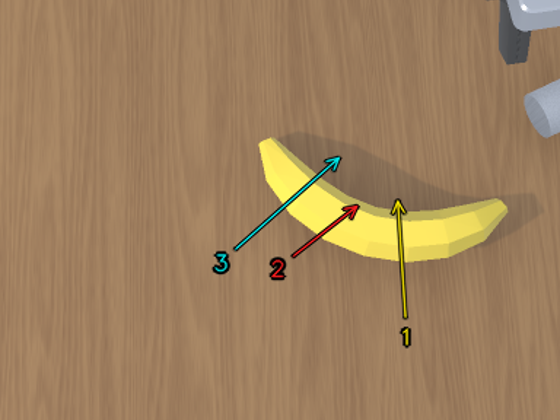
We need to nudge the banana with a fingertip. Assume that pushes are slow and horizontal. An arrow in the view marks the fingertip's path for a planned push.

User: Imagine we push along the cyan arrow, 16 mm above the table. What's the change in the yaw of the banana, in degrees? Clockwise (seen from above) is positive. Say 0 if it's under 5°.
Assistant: 34
